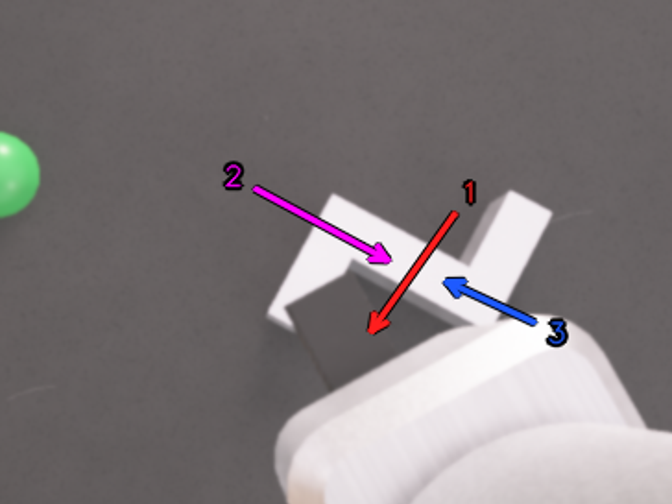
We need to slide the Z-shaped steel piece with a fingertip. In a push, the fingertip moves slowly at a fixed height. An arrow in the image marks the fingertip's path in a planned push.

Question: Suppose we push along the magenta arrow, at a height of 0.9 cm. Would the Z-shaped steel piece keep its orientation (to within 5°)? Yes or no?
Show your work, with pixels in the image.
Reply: The push goes from (255, 189) to (387, 259).
In the image, it goes mostly right.
The center of mass is at (403, 266).
The push's line passes through the center of mass.
Pushing right, through the center of mass, slides it with almost no turn.
Answer: Yes
